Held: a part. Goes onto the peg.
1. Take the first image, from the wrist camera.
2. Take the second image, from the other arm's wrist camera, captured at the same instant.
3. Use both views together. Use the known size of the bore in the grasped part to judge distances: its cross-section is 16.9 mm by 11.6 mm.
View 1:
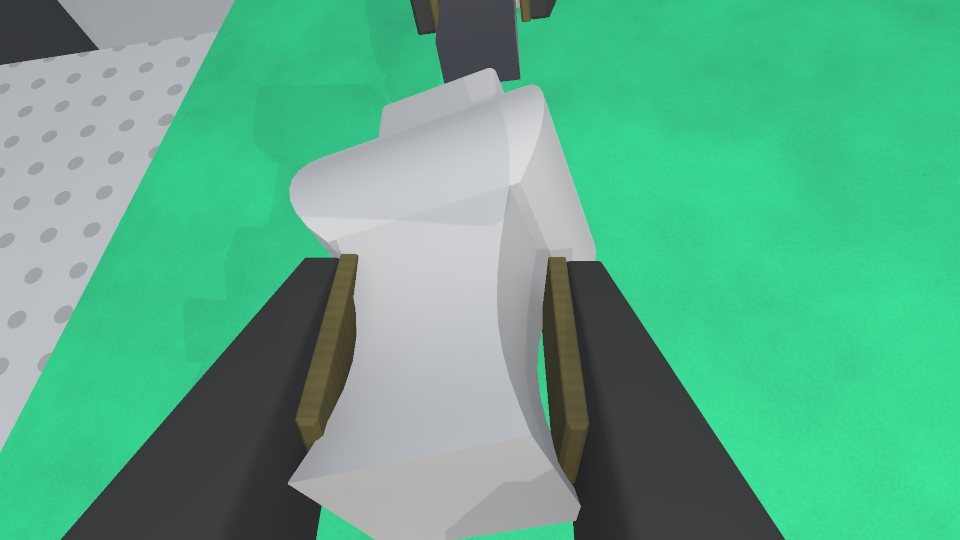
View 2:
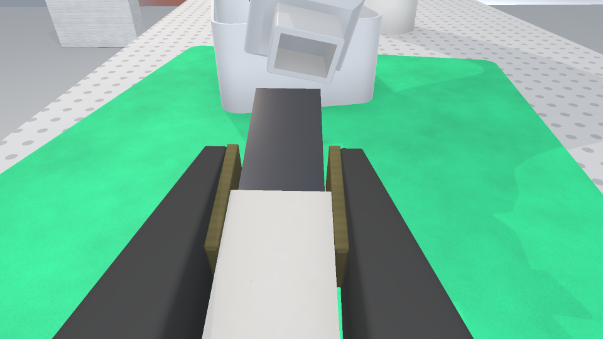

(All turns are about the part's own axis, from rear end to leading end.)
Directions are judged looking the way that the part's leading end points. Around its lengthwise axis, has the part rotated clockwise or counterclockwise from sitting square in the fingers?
Counterclockwise
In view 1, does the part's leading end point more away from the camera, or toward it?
Away
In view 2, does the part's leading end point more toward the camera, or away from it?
Toward
